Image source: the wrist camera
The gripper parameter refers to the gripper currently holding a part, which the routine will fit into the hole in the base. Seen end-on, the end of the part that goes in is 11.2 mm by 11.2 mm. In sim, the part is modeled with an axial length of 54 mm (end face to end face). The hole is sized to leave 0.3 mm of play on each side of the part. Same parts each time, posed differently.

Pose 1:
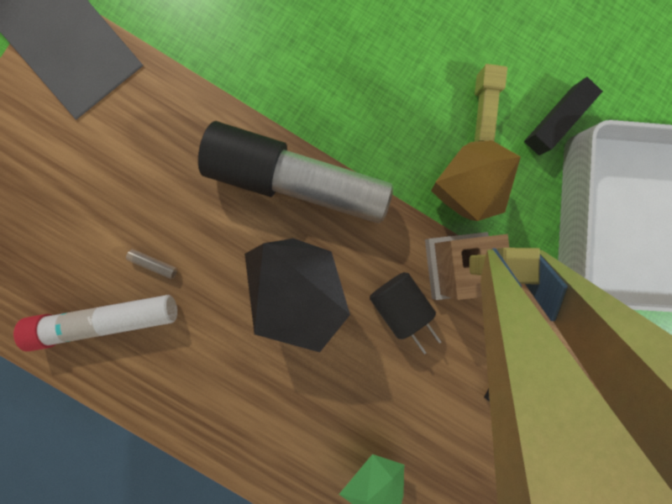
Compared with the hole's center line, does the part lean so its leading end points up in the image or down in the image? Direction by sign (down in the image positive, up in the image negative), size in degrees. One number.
+0.4
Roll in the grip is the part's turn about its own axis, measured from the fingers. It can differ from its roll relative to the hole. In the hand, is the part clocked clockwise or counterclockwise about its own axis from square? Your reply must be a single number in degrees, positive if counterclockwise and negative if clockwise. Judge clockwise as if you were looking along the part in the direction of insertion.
0.0

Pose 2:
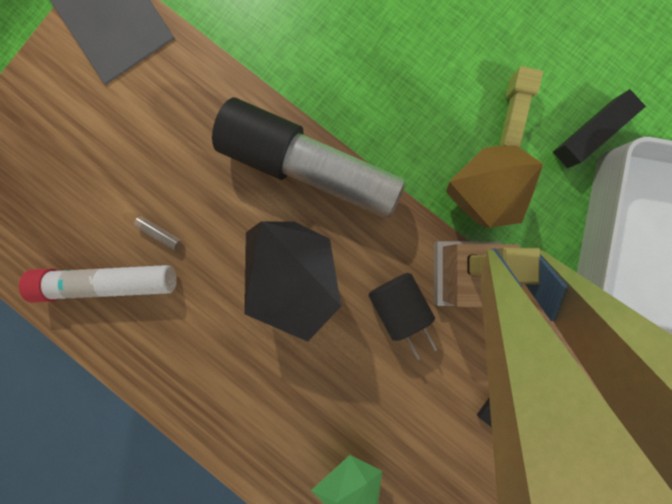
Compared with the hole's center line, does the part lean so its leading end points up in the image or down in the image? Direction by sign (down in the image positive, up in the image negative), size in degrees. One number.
0.0
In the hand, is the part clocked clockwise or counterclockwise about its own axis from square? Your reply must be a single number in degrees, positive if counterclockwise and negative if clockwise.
0.0

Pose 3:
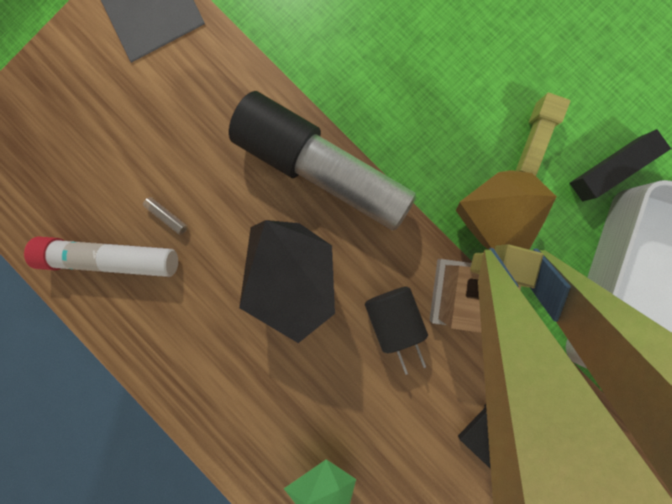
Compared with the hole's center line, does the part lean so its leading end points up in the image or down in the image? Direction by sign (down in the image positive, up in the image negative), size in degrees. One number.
-0.1
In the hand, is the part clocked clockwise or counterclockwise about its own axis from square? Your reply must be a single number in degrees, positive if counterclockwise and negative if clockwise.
-14.2

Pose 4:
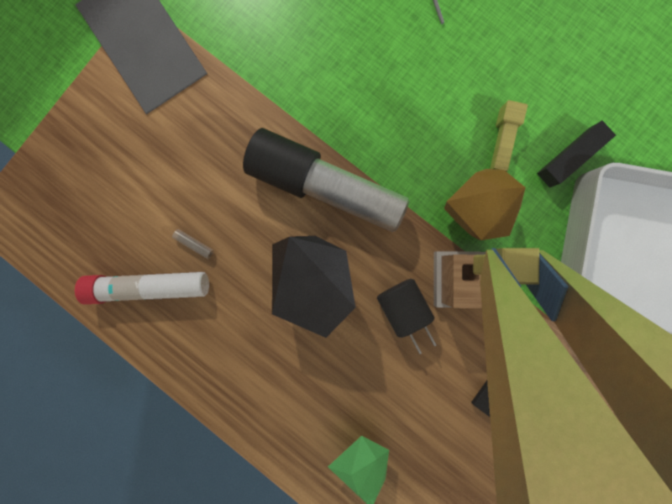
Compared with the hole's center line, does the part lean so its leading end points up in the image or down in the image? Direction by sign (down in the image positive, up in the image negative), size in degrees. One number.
-0.7
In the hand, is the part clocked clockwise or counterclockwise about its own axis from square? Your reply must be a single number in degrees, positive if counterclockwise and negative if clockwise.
0.0

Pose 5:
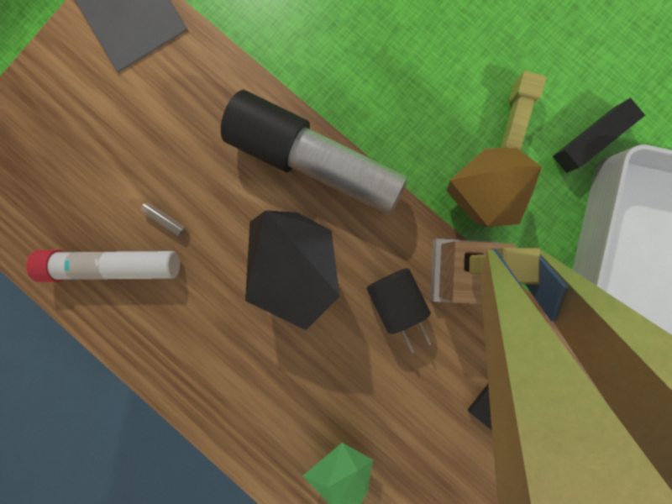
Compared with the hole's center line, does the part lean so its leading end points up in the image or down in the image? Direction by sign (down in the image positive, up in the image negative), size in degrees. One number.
0.0
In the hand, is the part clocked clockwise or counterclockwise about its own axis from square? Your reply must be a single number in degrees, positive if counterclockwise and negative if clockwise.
0.0

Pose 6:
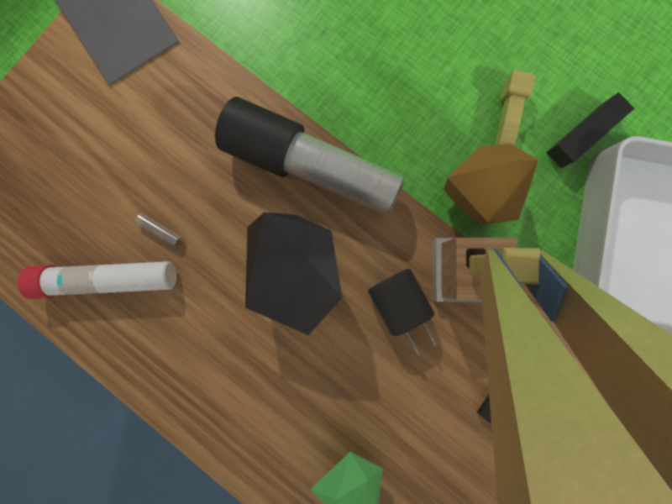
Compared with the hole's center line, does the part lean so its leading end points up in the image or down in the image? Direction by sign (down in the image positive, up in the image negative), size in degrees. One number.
-2.3
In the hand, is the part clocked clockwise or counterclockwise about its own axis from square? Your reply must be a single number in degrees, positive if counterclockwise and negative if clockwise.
0.0

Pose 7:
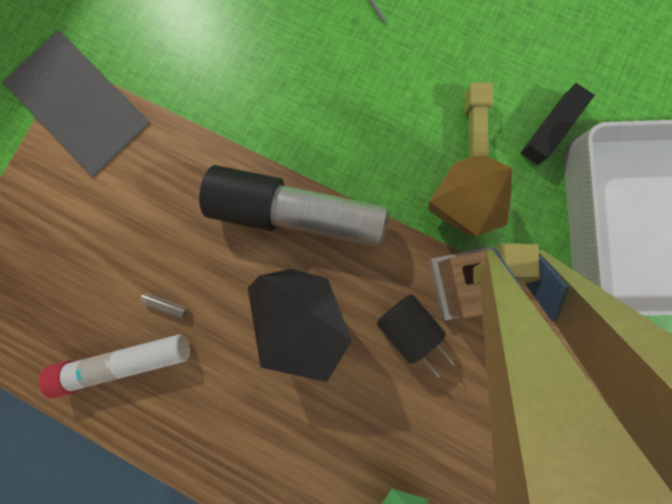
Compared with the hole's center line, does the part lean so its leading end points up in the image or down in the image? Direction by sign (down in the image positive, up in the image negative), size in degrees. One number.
+4.9
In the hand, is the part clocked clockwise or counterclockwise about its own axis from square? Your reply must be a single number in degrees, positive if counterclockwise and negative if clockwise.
-0.7

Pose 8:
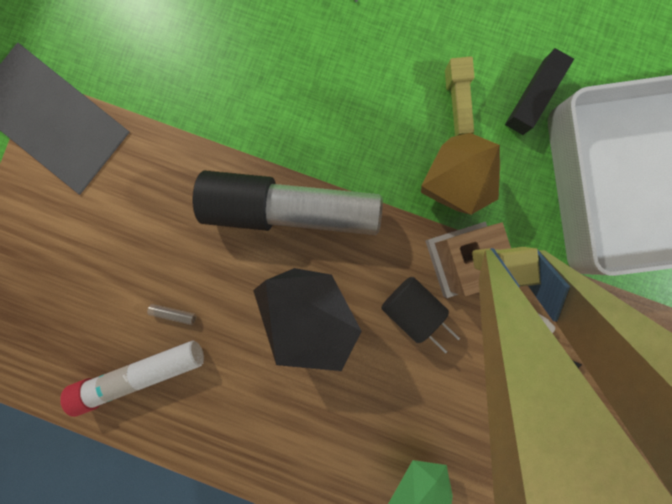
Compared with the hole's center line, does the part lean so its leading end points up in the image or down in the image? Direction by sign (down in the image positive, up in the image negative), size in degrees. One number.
-5.1
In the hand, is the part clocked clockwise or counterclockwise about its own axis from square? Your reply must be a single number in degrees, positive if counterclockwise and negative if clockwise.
+8.4
